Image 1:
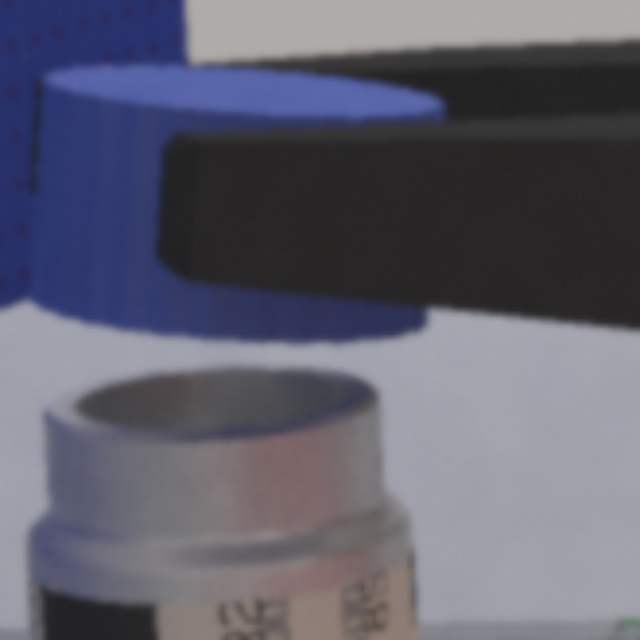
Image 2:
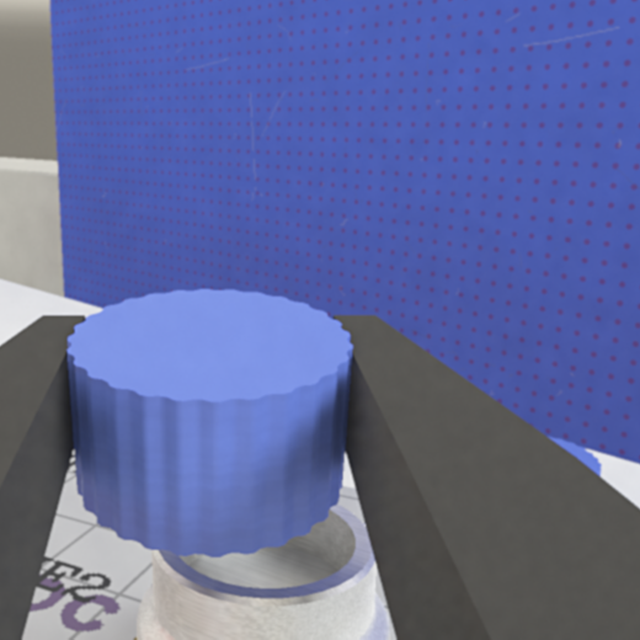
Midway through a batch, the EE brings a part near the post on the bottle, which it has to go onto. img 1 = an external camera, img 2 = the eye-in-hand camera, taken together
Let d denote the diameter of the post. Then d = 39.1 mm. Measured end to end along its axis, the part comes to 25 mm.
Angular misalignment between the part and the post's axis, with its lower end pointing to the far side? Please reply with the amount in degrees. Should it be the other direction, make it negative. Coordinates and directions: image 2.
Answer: 7
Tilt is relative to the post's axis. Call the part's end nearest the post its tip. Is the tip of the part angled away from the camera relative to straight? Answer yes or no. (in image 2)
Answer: yes
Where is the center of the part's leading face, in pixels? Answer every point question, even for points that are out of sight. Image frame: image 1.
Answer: [229, 310]
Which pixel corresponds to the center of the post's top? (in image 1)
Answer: [211, 398]
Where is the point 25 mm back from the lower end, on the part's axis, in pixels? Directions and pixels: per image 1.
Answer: [243, 93]
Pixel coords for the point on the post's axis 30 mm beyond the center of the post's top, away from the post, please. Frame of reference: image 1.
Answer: [196, 144]
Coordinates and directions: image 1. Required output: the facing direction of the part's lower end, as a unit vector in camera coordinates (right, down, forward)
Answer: [-0.07, 0.99, 0.14]
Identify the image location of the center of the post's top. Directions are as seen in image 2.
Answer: [263, 535]
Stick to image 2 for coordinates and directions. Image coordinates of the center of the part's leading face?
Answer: [209, 471]
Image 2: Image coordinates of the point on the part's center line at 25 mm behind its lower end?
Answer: [209, 338]
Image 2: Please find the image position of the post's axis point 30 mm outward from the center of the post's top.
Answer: [265, 372]
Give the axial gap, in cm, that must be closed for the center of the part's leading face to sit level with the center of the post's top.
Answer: 1.20 cm
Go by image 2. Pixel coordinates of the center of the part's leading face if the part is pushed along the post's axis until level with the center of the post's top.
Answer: [209, 535]
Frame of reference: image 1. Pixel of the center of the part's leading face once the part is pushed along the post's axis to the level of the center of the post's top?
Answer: [235, 413]
